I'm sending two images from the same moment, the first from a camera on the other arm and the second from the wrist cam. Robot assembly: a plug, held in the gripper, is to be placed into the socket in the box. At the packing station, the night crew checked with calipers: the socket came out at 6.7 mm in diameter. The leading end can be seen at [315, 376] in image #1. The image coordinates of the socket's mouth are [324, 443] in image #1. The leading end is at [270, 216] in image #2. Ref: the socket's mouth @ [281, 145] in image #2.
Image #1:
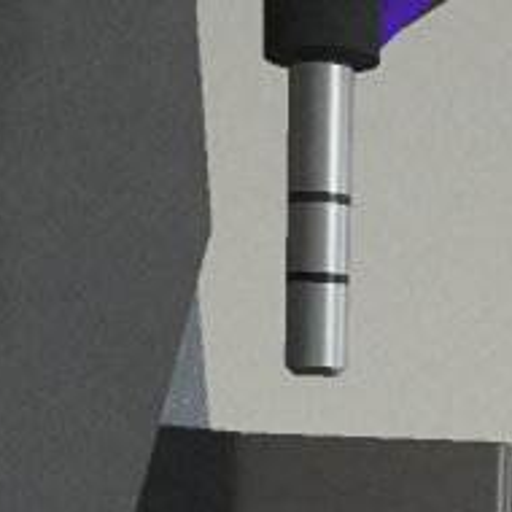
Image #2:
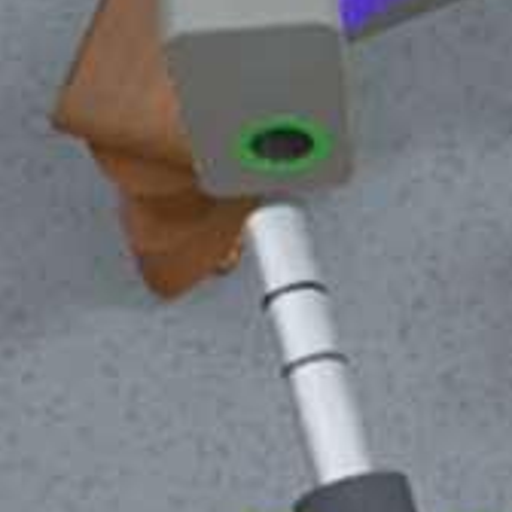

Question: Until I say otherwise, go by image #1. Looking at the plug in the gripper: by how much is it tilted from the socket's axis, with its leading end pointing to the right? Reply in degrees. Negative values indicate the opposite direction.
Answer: +1
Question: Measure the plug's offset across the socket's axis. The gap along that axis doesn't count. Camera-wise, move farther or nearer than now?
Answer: Nearer
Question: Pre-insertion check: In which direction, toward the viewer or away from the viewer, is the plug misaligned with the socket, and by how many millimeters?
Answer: Away from the viewer, 1.8 mm
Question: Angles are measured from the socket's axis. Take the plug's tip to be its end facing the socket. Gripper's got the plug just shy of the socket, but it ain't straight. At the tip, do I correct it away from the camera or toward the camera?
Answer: Toward
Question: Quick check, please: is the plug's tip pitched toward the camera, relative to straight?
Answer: No
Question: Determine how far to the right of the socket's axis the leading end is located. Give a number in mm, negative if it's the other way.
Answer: -1.1
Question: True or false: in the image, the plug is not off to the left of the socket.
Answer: False
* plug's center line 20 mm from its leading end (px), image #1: [319, 168]
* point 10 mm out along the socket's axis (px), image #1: [327, 343]
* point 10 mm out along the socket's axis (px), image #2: [289, 236]
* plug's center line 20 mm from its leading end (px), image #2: [322, 399]
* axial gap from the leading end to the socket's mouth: 7.0 mm
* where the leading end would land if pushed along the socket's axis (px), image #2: [265, 153]
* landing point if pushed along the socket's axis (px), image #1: [313, 445]
